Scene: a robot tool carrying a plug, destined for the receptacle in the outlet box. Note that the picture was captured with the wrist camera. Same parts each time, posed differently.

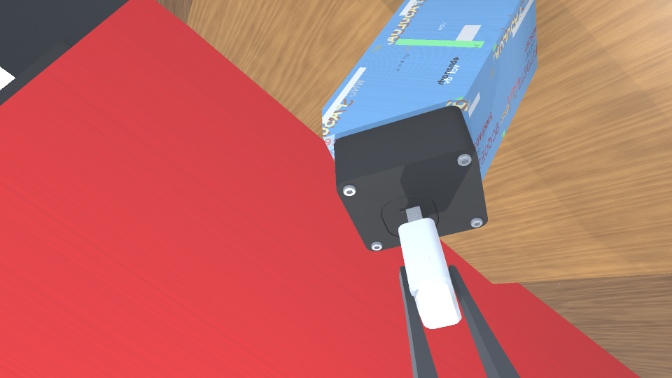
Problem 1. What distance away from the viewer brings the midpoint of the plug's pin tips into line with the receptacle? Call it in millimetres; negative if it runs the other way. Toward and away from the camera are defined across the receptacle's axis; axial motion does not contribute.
0
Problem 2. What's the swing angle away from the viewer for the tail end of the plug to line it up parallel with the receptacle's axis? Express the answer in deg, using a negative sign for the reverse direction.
6
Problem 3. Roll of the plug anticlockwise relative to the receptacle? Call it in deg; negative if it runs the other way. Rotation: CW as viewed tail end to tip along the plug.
0
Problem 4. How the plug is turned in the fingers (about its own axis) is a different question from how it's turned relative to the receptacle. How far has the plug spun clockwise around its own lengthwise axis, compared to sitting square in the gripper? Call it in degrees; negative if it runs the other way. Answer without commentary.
-20
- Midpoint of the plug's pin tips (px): [415, 217]
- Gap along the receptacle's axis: 1 mm

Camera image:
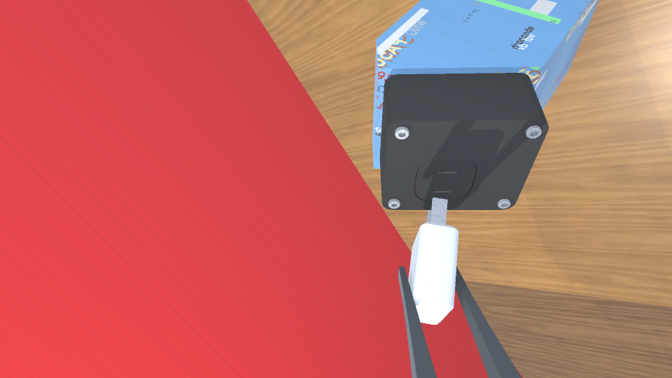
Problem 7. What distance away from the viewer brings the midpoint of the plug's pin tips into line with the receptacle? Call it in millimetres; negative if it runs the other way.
-11
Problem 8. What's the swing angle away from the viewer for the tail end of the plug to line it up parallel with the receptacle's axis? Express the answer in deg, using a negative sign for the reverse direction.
-9
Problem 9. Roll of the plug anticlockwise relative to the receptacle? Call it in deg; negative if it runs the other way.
-2
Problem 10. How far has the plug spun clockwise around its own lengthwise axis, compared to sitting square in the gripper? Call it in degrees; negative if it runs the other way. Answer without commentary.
-2
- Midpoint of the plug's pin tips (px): [437, 205]
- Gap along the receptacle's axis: 4 mm

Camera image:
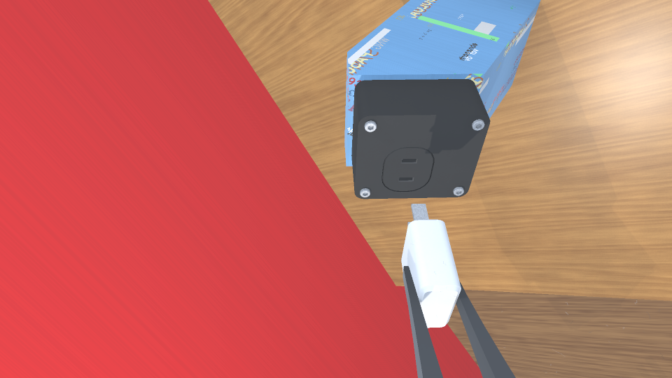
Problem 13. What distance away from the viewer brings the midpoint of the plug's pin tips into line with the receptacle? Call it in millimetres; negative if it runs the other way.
0
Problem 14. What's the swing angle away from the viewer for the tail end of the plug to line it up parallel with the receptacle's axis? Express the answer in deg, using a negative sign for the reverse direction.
0
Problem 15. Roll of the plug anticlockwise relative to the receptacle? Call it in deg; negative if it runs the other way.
0
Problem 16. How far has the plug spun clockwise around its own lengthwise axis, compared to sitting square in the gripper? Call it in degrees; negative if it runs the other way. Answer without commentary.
0
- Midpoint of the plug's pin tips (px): [416, 213]
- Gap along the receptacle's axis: 28 mm

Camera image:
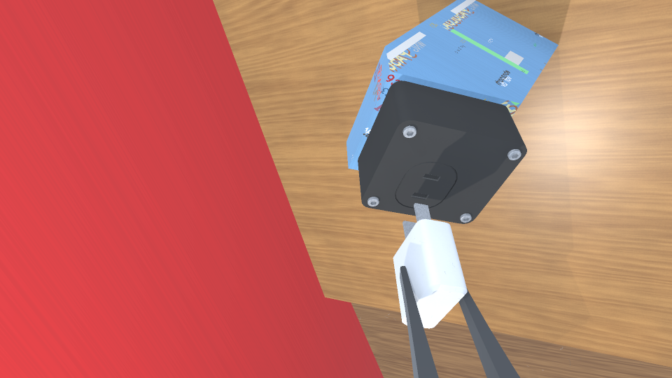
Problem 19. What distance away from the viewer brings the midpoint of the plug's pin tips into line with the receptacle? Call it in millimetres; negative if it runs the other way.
-5
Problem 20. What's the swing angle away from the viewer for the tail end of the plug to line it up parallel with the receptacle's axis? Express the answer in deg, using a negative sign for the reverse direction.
0
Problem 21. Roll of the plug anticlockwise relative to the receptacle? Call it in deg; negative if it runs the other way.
0
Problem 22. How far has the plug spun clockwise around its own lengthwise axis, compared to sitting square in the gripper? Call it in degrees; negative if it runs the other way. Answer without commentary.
16
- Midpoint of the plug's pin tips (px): [414, 213]
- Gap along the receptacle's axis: 11 mm
